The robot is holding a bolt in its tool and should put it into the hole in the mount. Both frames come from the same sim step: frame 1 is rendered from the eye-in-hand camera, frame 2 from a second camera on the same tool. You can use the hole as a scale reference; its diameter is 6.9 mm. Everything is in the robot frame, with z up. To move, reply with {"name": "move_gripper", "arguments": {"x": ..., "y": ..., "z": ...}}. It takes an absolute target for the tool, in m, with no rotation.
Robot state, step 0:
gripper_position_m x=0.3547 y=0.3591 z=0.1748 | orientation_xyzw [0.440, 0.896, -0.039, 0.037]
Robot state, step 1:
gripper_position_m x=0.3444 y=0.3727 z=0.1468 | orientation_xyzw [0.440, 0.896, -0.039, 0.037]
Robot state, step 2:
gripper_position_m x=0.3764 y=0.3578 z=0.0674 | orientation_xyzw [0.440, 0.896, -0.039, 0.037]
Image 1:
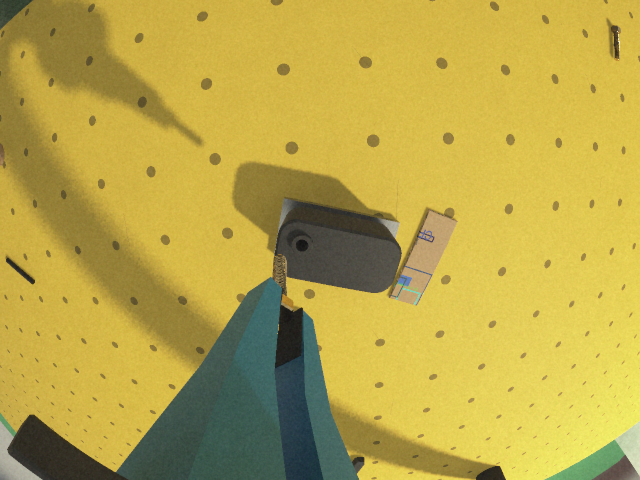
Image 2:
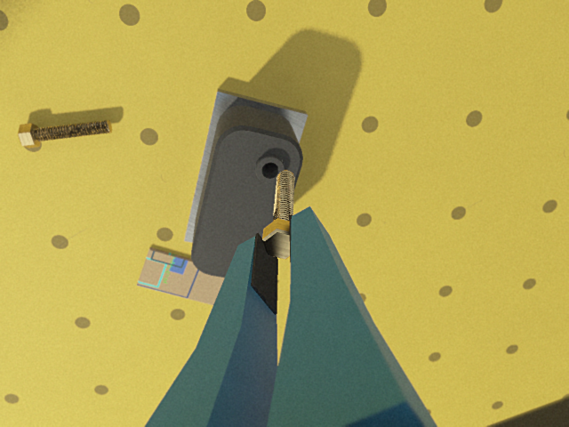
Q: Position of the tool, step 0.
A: x=0.3547 y=0.3591 z=0.1748
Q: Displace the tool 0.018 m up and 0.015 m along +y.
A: {"name": "move_gripper", "arguments": {"x": 0.3764, "y": 0.3728, "z": 0.0854}}
